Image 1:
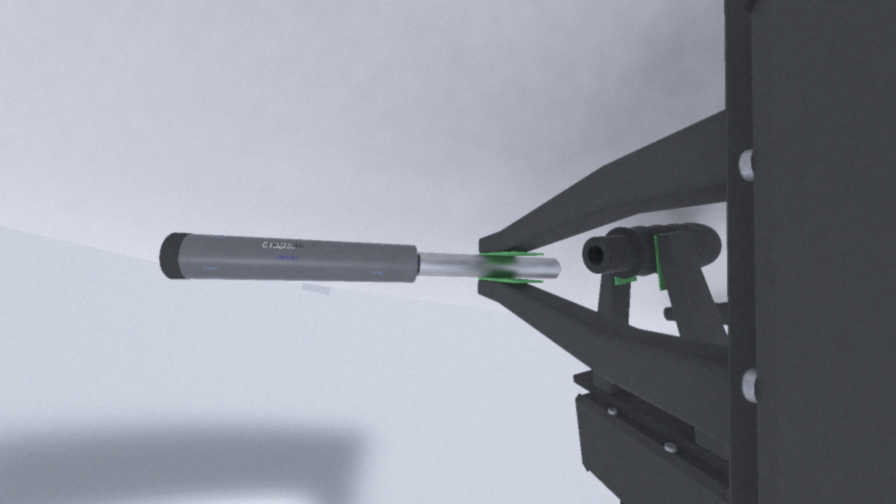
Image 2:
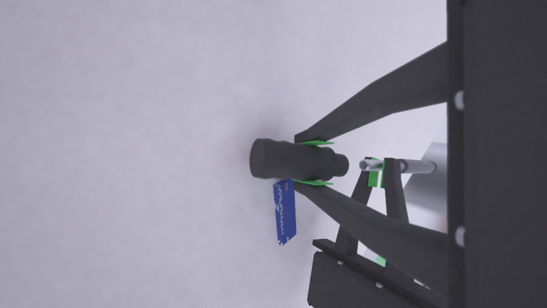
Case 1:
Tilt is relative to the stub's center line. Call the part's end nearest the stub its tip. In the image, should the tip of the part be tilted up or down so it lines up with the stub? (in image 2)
up
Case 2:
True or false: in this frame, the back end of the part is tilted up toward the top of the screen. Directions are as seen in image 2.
True
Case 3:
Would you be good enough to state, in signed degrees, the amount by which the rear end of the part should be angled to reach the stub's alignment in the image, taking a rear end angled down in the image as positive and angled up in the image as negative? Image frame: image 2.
+2.7°
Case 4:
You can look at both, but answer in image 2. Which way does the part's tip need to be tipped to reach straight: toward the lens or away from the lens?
Away from the lens, by 6.8°.
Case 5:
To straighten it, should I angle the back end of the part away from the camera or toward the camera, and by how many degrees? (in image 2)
Toward the camera, 6.8 degrees
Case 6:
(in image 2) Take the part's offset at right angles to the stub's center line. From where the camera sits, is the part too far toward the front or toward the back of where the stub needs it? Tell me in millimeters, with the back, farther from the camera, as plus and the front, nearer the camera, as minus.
+7.1 mm
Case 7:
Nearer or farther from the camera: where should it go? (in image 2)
nearer
